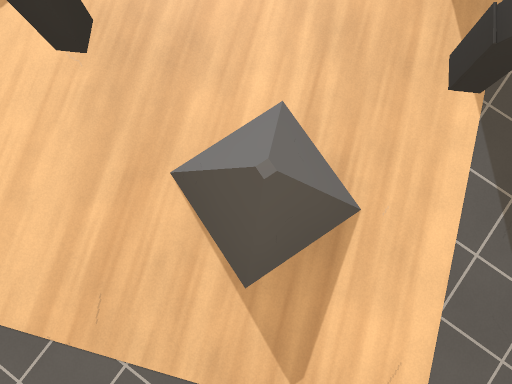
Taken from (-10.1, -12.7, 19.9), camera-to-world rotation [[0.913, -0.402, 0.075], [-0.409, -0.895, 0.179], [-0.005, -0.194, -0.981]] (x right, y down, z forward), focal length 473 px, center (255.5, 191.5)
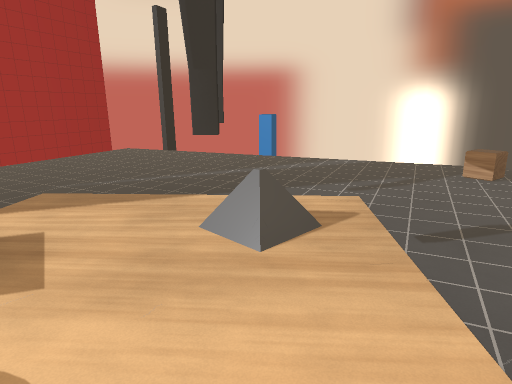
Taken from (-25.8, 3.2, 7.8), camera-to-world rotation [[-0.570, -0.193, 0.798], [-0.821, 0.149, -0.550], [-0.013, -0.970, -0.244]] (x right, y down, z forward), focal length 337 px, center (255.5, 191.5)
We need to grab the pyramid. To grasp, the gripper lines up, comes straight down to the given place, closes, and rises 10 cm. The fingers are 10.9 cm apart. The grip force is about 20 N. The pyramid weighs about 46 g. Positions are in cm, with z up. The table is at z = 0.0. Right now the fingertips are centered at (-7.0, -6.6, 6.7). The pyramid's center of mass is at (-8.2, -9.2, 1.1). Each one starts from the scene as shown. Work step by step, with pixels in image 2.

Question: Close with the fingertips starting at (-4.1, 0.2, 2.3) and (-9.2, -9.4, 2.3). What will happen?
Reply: Open fingertips: (94, 203) and (272, 196)
Their height above the table: 2.3 cm
Way in: a finger hits the pyramid at (271, 178).
Answer: A finger hits the pyramid on the way in.

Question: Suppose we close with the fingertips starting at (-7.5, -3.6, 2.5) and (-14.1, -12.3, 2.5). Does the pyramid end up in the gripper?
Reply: Open fingertips: (174, 202) and (364, 202)
Their height above the table: 2.5 cm
Way in: clear.
Between the pads: nothing. They close 0.6 cm to the side of it.
Answer: No

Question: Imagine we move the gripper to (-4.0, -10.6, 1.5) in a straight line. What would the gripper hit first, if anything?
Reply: Path of the gripper's tip: (213, 126) to (243, 189)
Height above the table: 6.7 cm to 1.5 cm
After 6.4 cm, a finger hits the pyramid at (252, 203).
Answer: The pyramid
